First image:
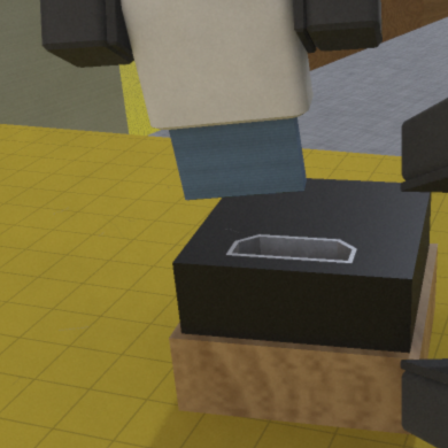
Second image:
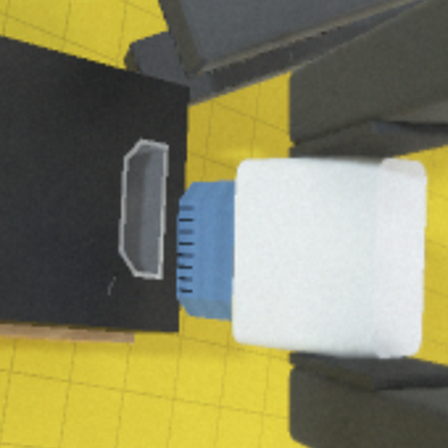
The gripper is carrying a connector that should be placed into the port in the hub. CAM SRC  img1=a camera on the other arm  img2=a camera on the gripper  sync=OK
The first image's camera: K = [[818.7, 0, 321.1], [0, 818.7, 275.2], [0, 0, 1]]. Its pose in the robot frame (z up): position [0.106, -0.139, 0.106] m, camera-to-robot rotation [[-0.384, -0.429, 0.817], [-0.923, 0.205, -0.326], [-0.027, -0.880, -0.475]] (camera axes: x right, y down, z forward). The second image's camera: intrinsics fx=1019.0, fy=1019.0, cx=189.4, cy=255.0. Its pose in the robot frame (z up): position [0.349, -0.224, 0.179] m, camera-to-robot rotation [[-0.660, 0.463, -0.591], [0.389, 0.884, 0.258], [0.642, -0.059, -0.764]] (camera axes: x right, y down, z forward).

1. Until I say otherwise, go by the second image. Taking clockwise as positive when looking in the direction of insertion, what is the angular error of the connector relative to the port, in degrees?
-6.1°

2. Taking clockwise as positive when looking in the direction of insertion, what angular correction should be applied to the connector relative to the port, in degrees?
6.1°

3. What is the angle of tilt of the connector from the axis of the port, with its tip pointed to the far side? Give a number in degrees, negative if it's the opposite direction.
-2.8

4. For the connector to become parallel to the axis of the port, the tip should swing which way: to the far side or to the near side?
far side
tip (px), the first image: [247, 187]
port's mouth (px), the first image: [293, 247]
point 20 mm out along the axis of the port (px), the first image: [288, 151]
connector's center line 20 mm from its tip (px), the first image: [228, 85]
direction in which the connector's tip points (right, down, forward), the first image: [0.13, 0.85, 0.52]
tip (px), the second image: [193, 249]
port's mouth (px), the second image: [143, 208]
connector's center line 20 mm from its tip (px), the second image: [282, 253]
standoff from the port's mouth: 12.9 mm
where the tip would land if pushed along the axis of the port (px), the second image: [146, 253]
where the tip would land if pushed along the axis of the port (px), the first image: [252, 248]
